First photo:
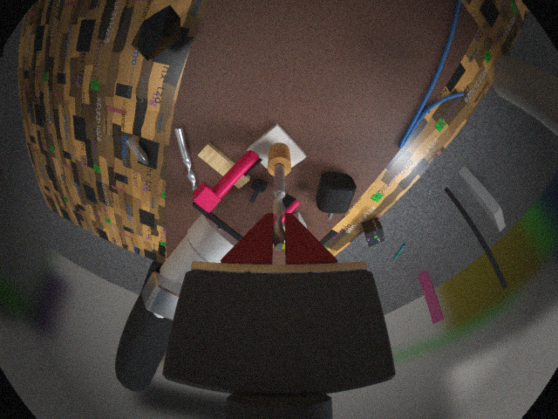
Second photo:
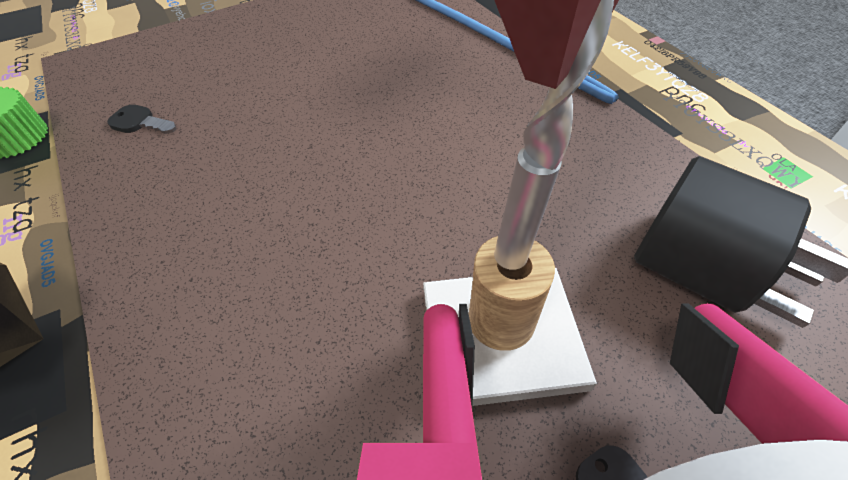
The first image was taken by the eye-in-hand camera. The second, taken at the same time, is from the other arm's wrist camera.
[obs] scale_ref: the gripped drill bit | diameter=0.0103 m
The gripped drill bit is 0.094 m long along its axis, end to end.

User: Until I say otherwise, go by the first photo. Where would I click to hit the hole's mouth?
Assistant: (279, 167)

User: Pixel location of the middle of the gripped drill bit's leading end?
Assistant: (279, 167)

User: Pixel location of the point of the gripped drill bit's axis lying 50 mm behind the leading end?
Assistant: (279, 201)

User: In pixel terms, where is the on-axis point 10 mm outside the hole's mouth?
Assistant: (279, 173)

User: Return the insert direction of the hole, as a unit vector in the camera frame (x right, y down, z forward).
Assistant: [0.00, -0.69, 0.72]

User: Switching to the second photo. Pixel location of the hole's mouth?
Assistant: (514, 264)

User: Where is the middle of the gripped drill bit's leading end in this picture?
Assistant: (510, 257)

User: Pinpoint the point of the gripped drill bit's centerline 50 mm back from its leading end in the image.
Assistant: (548, 131)

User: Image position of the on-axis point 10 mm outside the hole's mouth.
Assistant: (519, 245)

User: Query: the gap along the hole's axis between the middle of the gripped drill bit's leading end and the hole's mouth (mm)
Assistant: 3 mm

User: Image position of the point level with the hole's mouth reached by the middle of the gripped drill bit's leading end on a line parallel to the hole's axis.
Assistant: (509, 262)

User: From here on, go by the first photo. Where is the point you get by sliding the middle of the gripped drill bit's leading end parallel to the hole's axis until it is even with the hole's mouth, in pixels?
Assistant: (279, 166)

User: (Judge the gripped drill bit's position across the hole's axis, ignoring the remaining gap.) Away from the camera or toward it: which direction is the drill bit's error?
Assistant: Toward the camera.

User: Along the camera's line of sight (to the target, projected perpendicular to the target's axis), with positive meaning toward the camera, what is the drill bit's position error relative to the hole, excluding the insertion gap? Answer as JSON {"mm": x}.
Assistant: {"mm": 2}

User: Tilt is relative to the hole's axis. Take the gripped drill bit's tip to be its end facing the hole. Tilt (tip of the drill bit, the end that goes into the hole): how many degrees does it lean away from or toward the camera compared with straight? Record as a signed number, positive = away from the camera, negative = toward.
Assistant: -3°

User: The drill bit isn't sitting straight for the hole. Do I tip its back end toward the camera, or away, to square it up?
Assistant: Toward

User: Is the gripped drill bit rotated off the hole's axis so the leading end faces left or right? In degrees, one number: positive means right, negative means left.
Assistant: 0

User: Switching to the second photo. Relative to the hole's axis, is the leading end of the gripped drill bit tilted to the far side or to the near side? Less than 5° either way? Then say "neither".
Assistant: neither

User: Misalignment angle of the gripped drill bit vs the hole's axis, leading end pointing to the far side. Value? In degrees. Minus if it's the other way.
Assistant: +1
